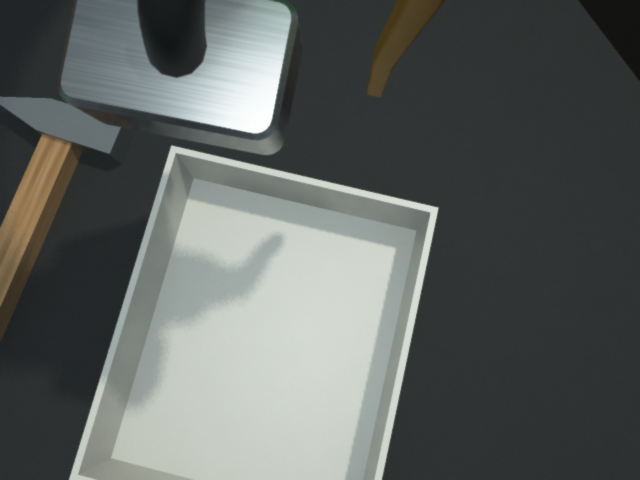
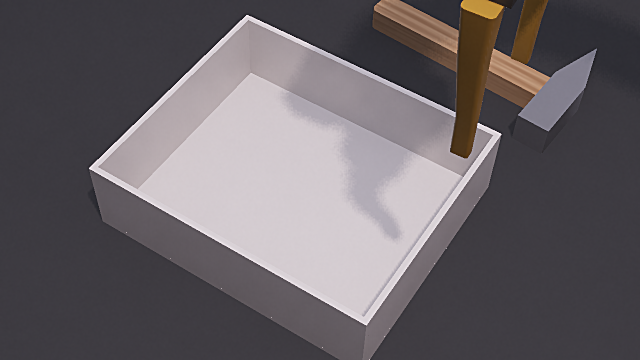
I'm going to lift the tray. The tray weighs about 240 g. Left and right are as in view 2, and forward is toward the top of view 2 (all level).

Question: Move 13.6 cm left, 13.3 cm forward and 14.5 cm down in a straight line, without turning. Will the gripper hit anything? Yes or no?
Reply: Yes
